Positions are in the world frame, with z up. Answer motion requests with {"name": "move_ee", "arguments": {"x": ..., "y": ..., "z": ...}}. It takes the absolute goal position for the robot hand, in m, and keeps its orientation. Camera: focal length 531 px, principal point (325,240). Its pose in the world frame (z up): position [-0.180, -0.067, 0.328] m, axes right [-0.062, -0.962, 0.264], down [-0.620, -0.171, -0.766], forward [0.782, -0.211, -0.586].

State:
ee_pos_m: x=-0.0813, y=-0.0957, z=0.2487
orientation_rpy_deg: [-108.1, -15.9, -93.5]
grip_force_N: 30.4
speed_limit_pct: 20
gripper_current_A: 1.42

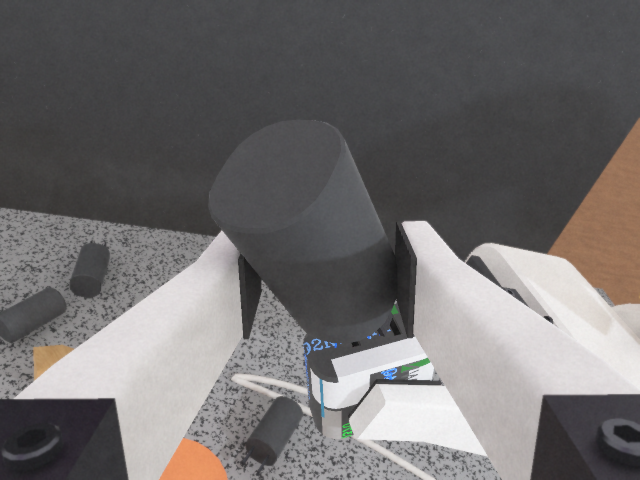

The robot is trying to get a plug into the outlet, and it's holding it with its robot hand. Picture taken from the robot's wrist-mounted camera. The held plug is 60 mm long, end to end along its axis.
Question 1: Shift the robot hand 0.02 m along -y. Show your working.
Now at x=-0.0813, y=-0.0957, z=0.2487
Move by x=0.0000, y=-0.0200, z=0.0000
x: -0.0813 + 0.0000 = -0.0813
y: -0.0957 - 0.0200 = -0.1157
z: 0.2487 + 0.0000 = 0.2487
=> {"name": "move_ee", "arguments": {"x": -0.0813, "y": -0.1157, "z": 0.2487}}
